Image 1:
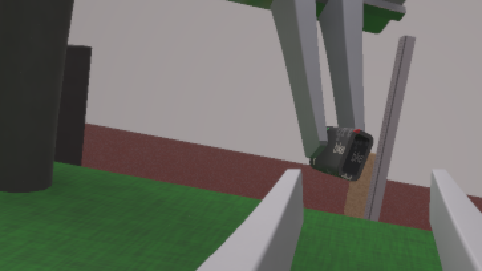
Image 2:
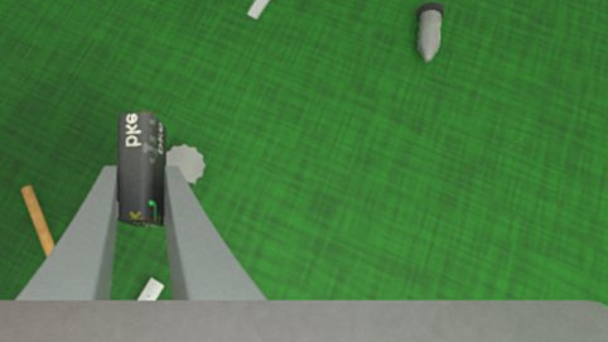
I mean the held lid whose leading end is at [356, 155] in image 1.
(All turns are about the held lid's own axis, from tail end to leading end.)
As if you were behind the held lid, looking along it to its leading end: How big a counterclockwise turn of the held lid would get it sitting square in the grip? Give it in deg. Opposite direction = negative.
-17

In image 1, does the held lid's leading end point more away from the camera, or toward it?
toward

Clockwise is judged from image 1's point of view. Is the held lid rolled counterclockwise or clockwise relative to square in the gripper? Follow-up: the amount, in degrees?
clockwise, 17°
